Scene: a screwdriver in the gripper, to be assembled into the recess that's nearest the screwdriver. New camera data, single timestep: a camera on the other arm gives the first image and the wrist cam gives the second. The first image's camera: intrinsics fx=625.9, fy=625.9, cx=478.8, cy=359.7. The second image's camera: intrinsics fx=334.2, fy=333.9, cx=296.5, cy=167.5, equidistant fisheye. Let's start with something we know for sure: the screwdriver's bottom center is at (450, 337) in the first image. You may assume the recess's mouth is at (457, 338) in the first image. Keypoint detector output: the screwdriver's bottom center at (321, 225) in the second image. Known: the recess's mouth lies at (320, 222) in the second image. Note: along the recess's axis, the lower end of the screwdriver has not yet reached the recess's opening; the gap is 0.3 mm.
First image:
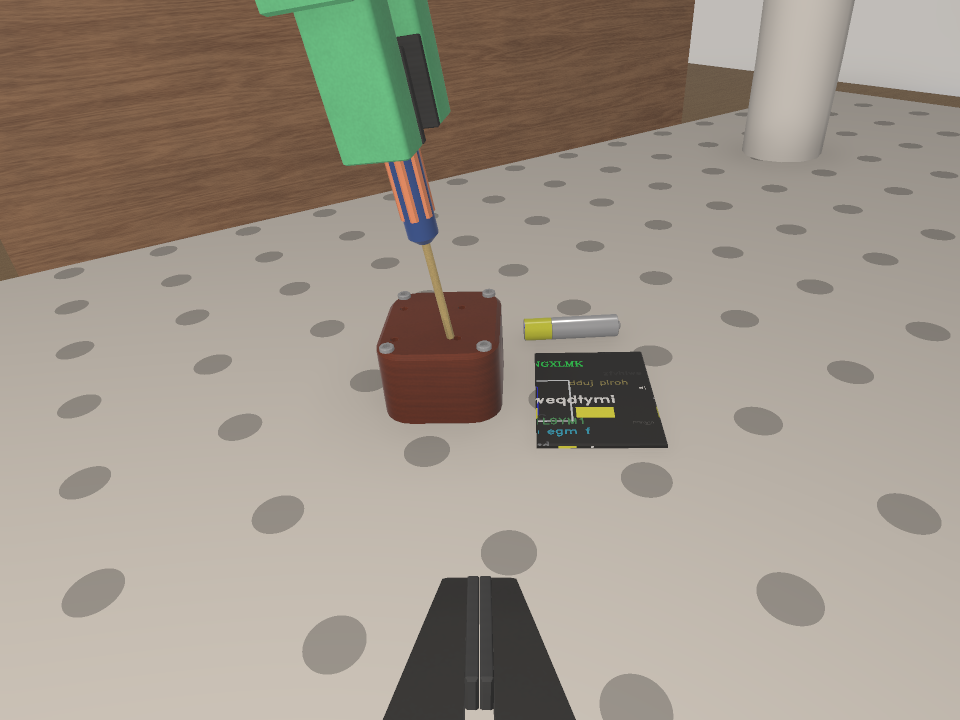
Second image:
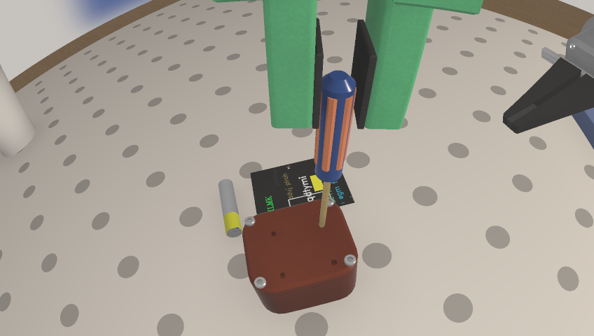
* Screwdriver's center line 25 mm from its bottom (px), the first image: (436, 282)
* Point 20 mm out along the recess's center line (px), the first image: (452, 291)
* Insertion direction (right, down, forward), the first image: [0.06, 0.84, 0.54]
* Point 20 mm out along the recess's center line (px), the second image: (317, 197)
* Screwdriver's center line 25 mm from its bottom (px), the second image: (325, 198)
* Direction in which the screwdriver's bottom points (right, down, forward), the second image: [0.00, 0.63, 0.78]
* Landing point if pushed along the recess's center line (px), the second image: (321, 225)
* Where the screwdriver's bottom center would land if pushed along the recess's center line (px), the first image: (450, 338)
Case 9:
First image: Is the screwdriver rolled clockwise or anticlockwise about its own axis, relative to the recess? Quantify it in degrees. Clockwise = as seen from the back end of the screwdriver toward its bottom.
Hard to tell from this view: somewhere between 28° clockwise and 12° anticlockwise. A closer look or another angle would help.
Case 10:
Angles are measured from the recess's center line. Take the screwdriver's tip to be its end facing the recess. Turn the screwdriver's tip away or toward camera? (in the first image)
toward
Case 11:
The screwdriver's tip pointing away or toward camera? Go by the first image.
away
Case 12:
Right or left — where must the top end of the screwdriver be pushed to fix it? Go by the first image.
It must be pushed to the right.
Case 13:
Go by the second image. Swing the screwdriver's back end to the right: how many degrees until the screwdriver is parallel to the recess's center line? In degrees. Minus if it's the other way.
-6
